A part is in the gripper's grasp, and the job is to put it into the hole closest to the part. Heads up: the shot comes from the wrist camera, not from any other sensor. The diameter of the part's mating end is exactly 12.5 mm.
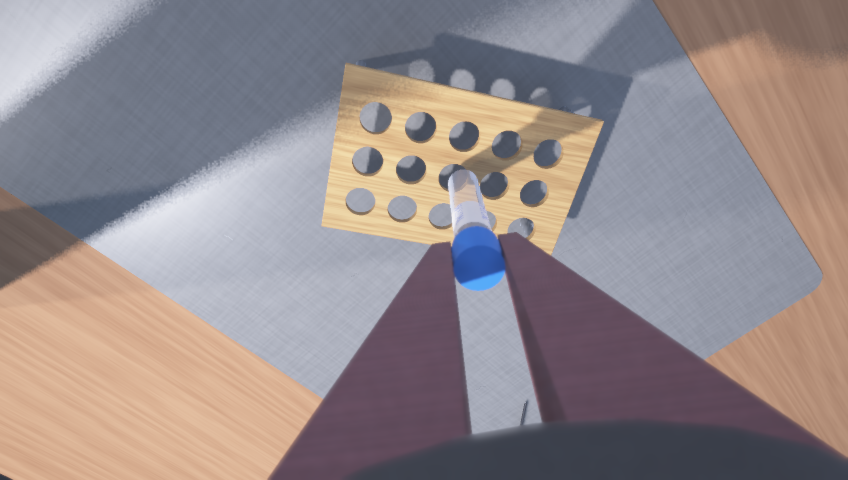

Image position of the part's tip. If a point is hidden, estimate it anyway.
(462, 183)
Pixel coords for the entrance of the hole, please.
(453, 178)
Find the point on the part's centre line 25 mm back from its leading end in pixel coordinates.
(467, 205)
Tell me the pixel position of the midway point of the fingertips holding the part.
(474, 243)
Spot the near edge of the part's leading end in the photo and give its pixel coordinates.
(459, 170)
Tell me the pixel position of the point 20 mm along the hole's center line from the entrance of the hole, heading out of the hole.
(459, 197)
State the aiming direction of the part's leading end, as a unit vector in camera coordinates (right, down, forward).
[0.00, -0.44, 0.90]
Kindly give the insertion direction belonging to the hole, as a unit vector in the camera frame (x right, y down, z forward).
[-0.07, -0.49, 0.87]
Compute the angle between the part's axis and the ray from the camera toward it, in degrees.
20
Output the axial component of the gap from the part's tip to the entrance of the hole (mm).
6.7
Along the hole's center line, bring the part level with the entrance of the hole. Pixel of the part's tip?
(460, 177)
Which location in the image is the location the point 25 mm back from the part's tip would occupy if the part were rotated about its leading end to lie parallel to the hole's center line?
(471, 208)
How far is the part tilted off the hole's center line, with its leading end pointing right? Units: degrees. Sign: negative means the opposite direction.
3
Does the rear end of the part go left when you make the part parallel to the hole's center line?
no
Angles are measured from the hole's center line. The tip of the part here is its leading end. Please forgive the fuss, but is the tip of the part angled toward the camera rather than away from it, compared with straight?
No
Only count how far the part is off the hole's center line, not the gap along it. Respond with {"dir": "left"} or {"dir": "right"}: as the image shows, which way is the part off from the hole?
{"dir": "right"}
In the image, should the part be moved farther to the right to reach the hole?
No
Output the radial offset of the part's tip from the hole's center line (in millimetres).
3.2
